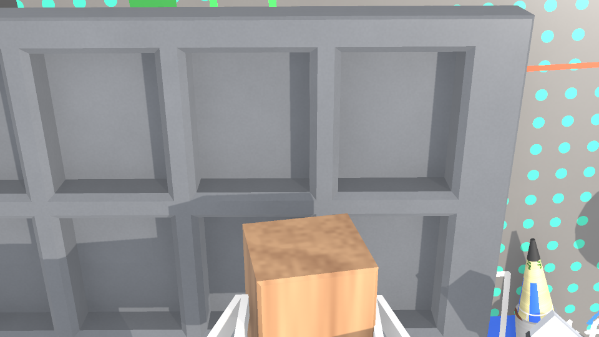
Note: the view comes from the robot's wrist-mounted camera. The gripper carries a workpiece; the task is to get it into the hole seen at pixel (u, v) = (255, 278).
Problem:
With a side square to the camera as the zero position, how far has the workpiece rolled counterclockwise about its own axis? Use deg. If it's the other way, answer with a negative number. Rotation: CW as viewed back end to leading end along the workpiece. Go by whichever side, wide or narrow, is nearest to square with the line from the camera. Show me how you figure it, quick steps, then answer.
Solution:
Across its leading end, its midline runs from [247, 280] to [342, 269]
Square to the camera, that would run from [250, 291] to [340, 258]
So it's rolled about 16° clockwise
So: -16
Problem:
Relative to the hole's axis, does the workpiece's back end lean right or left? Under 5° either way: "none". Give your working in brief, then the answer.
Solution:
Leading end at [295, 275]
20 mm back along its center line: [309, 315]
If it were straight, that would be at [295, 317]
The difference has a component of 14.3 px right
At about 3.7 px/mm, that's 14.3 / 3.7 = 3.9 mm
Its back end leans asin(3.9 / 20) = 11° that way, so its leading end points left
So: right
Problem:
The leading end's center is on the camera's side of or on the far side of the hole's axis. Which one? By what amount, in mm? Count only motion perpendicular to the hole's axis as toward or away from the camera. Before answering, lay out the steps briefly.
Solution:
Leading end at [295, 275], hole at [255, 278]
Gap along the axis ≈ 17.9 mm
Pushed straight in, it lands at [295, 243]
Its miss has a component of 37.0 px towards the camera
Scale that way ≈ 2.59 px/mm
Offset = 37.0 / 2.59 = 14.3 mm
So: camera's side, 14.3 mm
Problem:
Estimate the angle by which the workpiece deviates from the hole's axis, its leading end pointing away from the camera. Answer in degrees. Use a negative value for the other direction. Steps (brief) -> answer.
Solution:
Leading end at [295, 275]
20 mm back along its center line: [309, 315]
If it were straight, that would be at [295, 317]
The difference has a component of 0.9 px towards the camera
At about 3.02 px/mm, that's 0.9 / 3.02 = 0.3 mm
Its back end leans asin(0.3 / 20) = 1° that way, so its leading end points away from the camera
So: 1
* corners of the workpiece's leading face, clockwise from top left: [245, 224], [343, 214], [340, 320], [250, 332]
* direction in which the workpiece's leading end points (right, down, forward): [-0.20, -0.40, 0.89]
